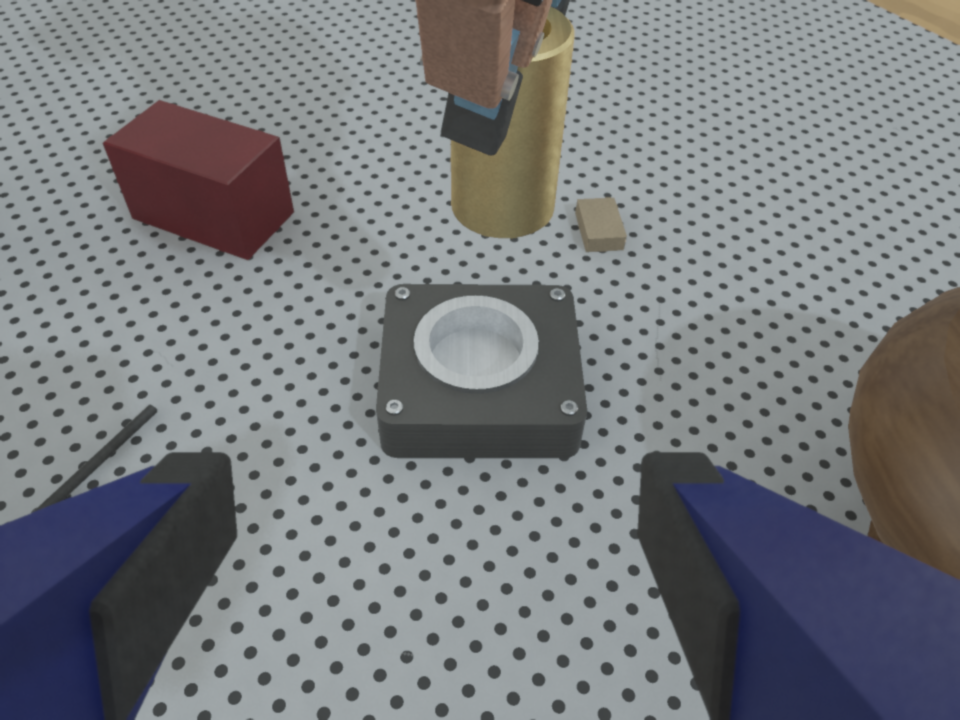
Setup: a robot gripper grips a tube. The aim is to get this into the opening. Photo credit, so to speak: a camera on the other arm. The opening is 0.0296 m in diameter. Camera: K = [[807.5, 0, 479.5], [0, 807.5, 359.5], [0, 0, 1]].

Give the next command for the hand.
Move the tube 5.8 mm to the left and 8.4 mm away from the viewer. Then guide it straight in.
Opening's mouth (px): (476, 339)
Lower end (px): (502, 204)
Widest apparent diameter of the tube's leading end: 103 px
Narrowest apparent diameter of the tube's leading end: 66 px
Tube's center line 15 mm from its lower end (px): (505, 153)
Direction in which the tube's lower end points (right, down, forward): [-0.02, 0.65, 0.76]
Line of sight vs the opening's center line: 42°
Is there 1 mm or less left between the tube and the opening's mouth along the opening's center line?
No
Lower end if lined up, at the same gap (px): (480, 182)
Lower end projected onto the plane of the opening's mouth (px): (494, 361)
